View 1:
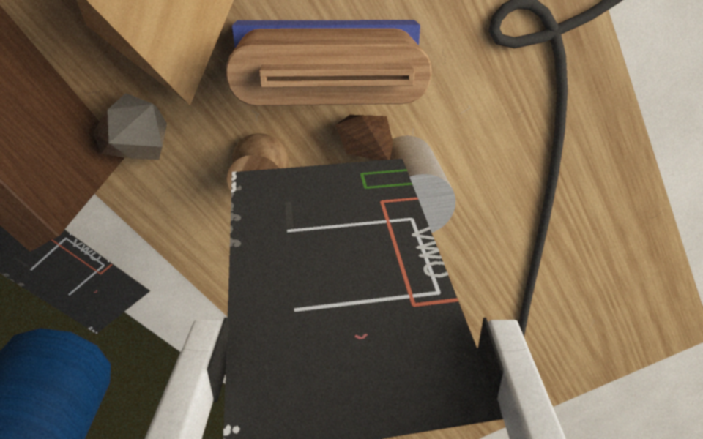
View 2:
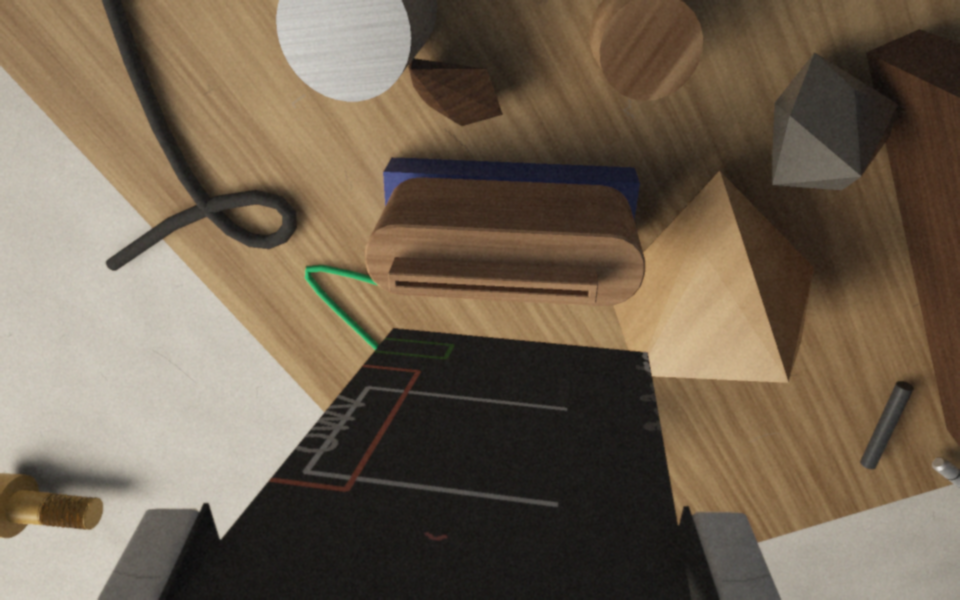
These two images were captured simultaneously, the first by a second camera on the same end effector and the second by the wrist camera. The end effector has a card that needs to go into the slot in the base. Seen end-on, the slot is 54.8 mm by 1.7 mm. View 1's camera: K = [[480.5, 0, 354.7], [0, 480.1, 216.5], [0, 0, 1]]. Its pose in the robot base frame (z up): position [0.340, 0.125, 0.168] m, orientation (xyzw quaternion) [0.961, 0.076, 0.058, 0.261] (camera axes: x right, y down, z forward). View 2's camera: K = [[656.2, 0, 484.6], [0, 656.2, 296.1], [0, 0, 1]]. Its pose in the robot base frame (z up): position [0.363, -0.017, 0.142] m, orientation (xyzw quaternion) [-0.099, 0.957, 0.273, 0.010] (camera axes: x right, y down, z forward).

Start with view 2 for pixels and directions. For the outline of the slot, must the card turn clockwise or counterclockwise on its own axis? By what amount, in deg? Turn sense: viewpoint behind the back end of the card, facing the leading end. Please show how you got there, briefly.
Across its leading end, its midline runs from [399, 329] to [640, 352]
Matched to the slot, that would run from [399, 328] to [640, 353]
So it's rolled about 1° counterclockwise
So: 1 degree clockwise

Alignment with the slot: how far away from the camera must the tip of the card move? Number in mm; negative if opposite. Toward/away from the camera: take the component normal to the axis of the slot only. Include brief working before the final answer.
View 2: leading end at [517, 341], slot at [491, 288]
View 1: leading end at [319, 165], slot at [337, 78]
Let g be the gap along the axis, d the offset away from view 2's camera, and s the offset to the right in view 2
s ≈ 7.2 mm
In view 2 it looks 10.3 mm out along the axis: 0.51 g + 0.86 d - 0.03 s = 10.3
In view 1 it looks 25.4 mm out along the axis: 0.26 g - 0.95 d - 0.18 s = 25.4
Solving: g = 46.5 mm, d = -15.4 mm
So: 15.4

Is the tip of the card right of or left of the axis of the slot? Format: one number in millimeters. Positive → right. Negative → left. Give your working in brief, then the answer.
Leading end at [517, 341], slot at [491, 288]
Gap along the axis ≈ 46.4 mm
Pushed straight in, it lands at [522, 242]
Its miss has a component of 26.0 px right
Scale that way ≈ 3.6 px/mm
Offset = 26.0 / 3.6 = 7.2 mm
So: 7.2

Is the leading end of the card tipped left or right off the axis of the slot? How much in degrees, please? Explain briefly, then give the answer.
Leading end at [517, 341]
50 mm back along its center line: [474, 476]
If it were straight, that would be at [506, 538]
The difference has a component of 37.3 px left
At about 7.0 px/mm, that's 37.3 / 7.0 = 5.3 mm
Its back end leans asin(5.3 / 50) = 6° that way, so its leading end points right
So: 6 degrees right

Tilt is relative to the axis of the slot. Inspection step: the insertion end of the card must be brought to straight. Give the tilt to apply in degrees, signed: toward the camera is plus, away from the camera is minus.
12°

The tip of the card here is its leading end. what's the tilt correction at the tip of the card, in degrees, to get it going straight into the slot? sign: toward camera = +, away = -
+12°
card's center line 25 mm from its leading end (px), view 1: [329, 219]
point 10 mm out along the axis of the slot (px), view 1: [339, 85]
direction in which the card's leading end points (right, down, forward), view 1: [-0.16, -0.68, 0.71]
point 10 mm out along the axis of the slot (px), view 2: [489, 307]
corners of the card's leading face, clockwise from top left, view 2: [399, 327], [641, 350], [640, 354], [399, 331]
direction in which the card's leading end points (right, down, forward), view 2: [0.16, -0.32, 0.93]
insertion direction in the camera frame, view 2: [0.07, -0.52, 0.85]
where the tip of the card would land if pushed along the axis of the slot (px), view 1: [318, 117]

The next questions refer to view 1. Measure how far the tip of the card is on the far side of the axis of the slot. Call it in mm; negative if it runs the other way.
14.8

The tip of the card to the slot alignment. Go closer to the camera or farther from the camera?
closer

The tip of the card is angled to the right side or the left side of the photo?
It is angled to the left side.

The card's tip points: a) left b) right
a
